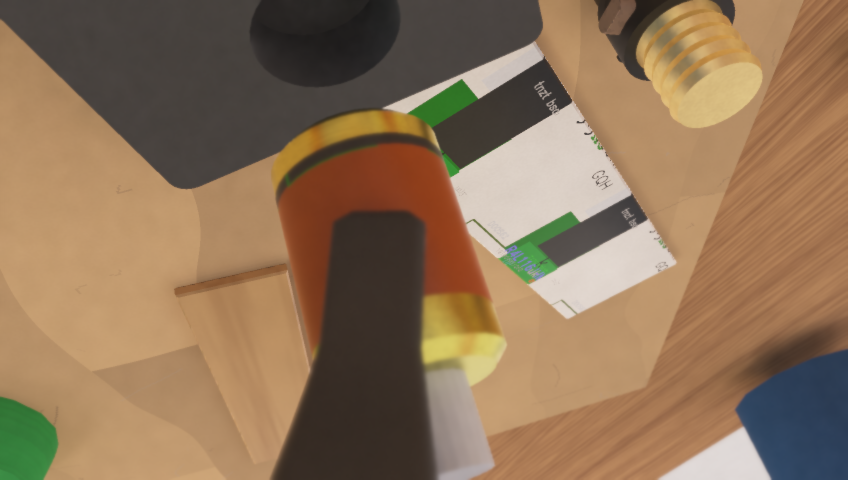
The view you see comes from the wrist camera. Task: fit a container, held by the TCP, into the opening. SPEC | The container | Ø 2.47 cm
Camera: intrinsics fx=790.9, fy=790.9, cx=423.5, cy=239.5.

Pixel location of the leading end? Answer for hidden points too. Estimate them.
x=351, y=151
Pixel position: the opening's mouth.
x=326, y=30
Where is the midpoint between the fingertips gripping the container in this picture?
x=390, y=276
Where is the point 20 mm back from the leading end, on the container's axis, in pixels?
x=386, y=271
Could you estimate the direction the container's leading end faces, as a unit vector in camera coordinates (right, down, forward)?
[-0.28, -0.87, 0.41]
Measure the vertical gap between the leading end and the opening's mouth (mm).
30.4 mm
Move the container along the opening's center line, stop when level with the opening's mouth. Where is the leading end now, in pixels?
x=310, y=17
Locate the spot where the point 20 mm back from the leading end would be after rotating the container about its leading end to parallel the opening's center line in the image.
x=386, y=261
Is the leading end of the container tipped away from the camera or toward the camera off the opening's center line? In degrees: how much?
Toward, 9°
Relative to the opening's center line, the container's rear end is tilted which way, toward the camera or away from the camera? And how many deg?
Away, 9°
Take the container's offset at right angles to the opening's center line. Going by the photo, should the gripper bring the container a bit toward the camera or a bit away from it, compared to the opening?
A bit away from the camera, 3.6 mm.
